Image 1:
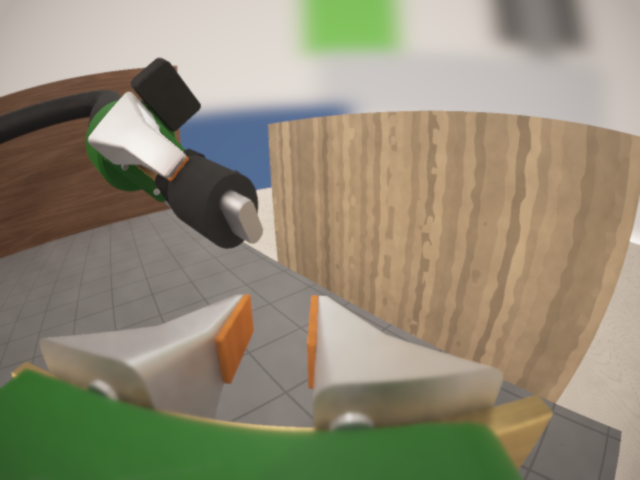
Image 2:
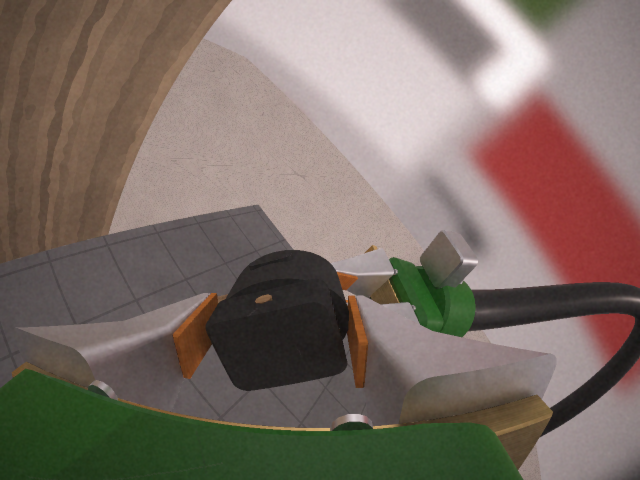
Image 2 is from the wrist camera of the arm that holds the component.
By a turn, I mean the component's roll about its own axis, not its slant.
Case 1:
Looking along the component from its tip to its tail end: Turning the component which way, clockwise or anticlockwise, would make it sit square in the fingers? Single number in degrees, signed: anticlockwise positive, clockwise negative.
14
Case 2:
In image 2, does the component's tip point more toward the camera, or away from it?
away
